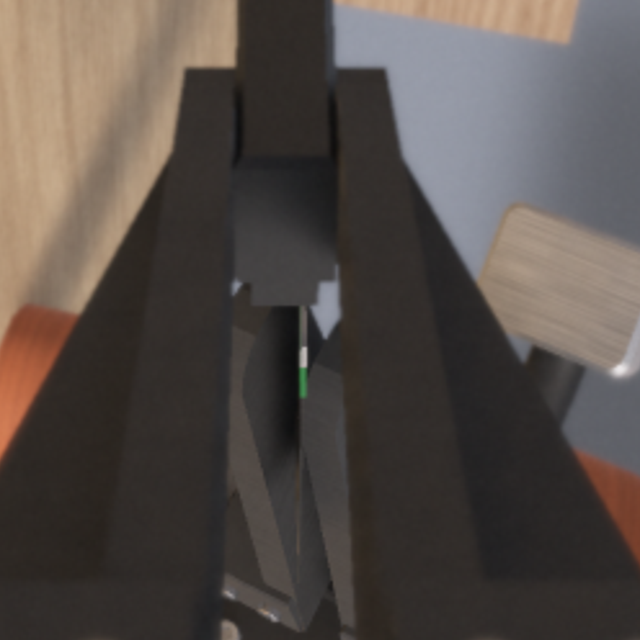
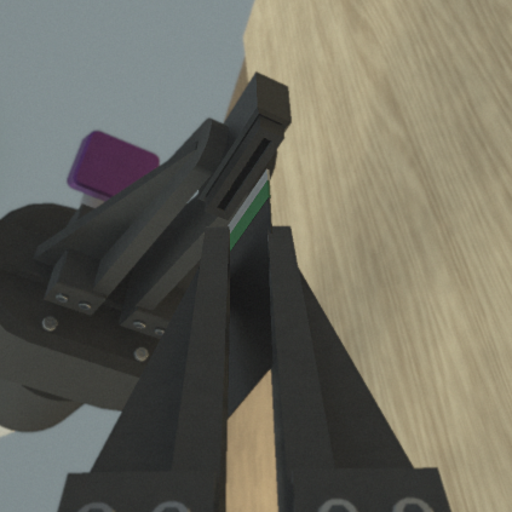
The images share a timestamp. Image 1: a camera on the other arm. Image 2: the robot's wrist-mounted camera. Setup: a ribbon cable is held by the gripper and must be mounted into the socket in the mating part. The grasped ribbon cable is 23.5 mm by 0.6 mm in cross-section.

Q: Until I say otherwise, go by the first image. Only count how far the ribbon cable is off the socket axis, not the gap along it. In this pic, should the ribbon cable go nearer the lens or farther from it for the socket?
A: Nearer
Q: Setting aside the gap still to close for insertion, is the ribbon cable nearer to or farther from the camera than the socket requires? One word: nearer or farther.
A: farther
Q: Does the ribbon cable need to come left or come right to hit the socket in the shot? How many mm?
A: Left, 2 mm
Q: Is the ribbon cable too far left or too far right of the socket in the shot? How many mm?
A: Right, 2 mm
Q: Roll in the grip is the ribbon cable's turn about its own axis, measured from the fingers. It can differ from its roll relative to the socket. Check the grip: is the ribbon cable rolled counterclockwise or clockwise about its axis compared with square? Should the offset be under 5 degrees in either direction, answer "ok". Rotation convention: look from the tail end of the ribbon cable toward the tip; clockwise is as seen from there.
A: clockwise
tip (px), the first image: x=303, y=261
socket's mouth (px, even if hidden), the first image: x=284, y=193
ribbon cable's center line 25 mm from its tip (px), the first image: x=300, y=383
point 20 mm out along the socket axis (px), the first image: x=284, y=304
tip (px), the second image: x=243, y=205
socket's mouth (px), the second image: x=243, y=175
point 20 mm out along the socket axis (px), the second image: x=244, y=228
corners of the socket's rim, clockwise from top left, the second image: x=264, y=138, x=271, y=141, x=224, y=210, x=217, y=208
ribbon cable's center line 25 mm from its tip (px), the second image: x=244, y=281
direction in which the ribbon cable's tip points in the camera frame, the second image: [-0.03, -0.61, 0.80]
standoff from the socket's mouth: 17 mm
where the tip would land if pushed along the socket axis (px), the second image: x=242, y=162
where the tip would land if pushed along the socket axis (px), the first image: x=304, y=166
